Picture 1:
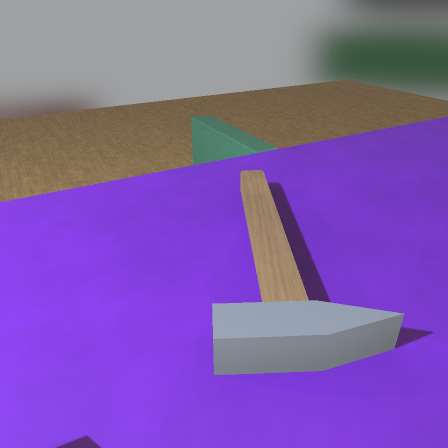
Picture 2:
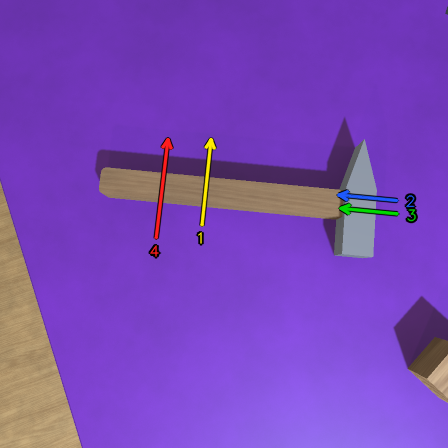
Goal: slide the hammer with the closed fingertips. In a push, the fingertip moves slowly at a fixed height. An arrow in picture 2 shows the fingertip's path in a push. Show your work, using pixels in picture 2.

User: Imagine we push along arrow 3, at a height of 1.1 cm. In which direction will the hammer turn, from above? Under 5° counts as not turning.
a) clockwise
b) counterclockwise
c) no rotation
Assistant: Center of mass: [339, 208]
Path: [397, 213] to [341, 208]
The line of the push goes through the center of mass.
That leaves almost no lever to turn it.
Answer: c
